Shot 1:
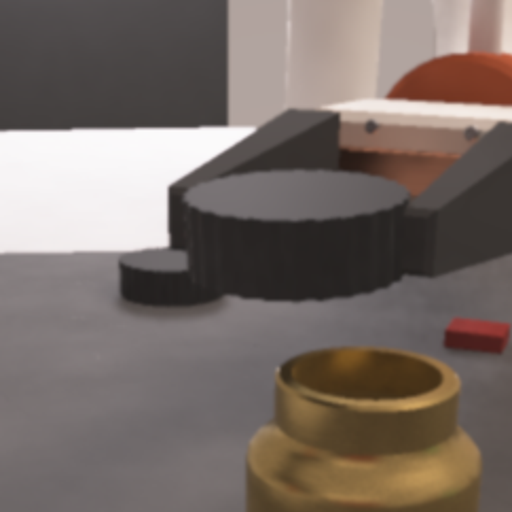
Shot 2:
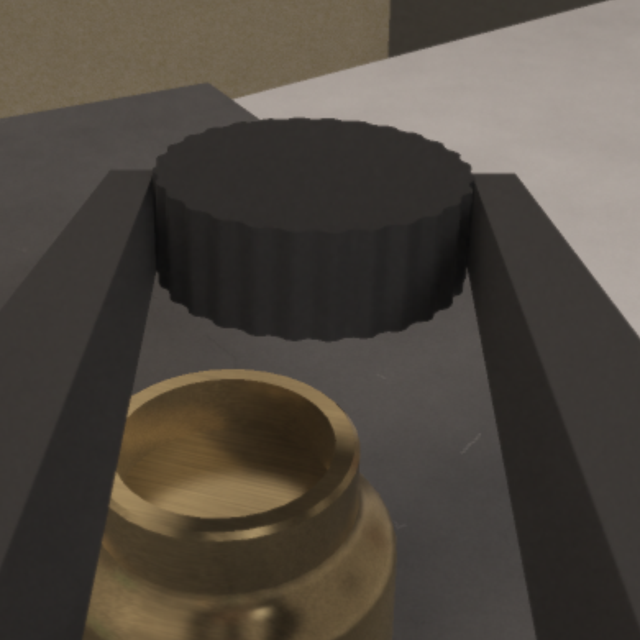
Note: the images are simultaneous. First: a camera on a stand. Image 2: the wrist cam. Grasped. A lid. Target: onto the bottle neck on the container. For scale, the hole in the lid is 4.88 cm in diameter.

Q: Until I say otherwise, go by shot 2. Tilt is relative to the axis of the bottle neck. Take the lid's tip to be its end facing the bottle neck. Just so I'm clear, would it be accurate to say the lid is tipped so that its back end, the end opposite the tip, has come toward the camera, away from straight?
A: No
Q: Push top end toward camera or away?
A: toward
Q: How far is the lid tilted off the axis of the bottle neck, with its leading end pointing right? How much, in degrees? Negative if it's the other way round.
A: -1.2
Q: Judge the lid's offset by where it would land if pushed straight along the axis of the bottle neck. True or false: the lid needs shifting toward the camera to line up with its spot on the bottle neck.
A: True
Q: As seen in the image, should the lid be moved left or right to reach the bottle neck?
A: Left
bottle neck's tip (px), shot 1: (367, 373)
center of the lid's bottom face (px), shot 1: (298, 267)
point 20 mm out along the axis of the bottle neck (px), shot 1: (370, 298)
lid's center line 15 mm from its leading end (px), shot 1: (297, 206)
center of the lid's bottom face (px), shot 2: (311, 265)
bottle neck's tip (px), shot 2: (224, 442)
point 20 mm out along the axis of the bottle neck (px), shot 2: (221, 346)
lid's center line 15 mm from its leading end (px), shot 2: (313, 185)
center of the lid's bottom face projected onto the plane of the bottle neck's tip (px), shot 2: (310, 402)
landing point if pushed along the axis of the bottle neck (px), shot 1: (296, 380)
